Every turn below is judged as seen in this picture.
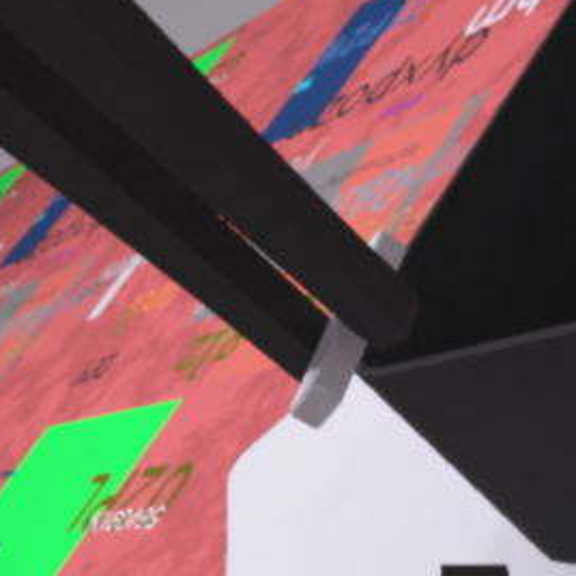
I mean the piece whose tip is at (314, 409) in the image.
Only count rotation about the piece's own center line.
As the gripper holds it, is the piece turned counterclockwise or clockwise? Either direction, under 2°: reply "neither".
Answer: counterclockwise
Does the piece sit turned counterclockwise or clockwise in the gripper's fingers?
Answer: counterclockwise
